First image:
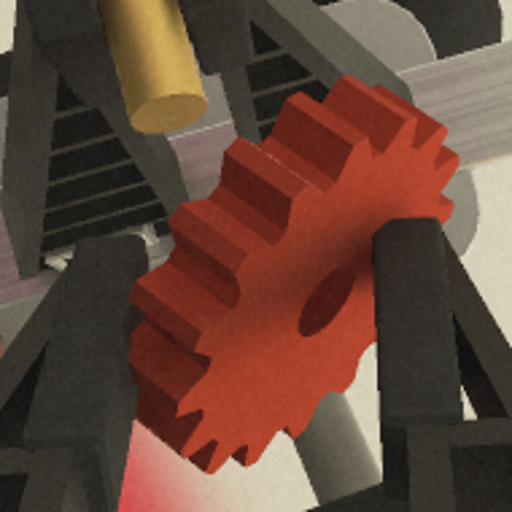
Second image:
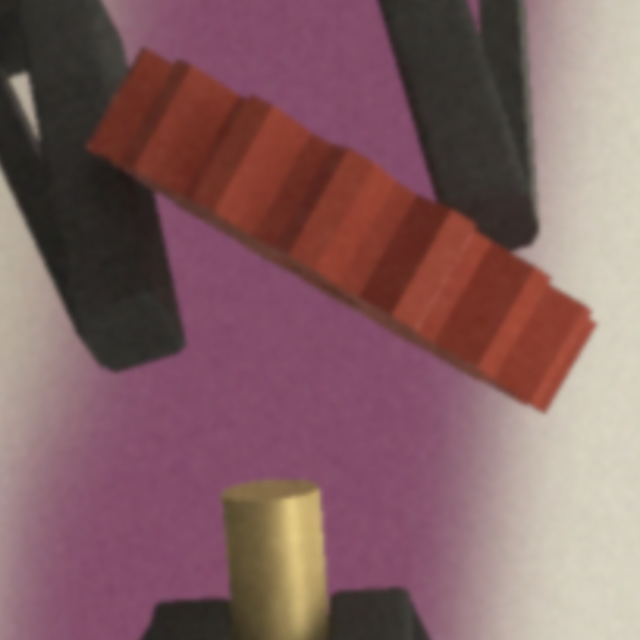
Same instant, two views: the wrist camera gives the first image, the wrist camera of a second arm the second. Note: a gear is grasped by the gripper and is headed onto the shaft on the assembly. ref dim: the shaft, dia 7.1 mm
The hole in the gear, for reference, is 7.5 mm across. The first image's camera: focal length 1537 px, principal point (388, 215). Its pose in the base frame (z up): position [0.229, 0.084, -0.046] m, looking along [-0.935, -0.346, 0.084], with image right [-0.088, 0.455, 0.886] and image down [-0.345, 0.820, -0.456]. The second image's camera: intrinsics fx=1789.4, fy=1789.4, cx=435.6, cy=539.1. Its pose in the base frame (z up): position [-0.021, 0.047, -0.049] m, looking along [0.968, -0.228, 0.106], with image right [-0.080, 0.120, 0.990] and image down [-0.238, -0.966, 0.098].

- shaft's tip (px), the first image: (169, 113)
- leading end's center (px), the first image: (265, 256)
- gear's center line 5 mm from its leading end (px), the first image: (308, 287)
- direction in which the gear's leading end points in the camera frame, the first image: [-0.76, -0.52, 0.38]
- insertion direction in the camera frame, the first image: [-0.29, -0.89, 0.36]
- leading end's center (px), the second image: (318, 283)
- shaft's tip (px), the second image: (270, 490)
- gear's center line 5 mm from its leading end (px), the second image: (354, 219)
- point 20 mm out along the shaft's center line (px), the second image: (247, 209)
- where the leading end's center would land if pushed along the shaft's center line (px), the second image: (333, 493)
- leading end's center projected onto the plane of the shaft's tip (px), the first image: (222, 109)
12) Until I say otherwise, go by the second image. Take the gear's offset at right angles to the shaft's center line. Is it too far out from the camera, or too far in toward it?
Too far in toward the camera, 3 mm.
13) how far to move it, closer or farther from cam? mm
farther, 3 mm
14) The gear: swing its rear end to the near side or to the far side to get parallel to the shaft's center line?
near side
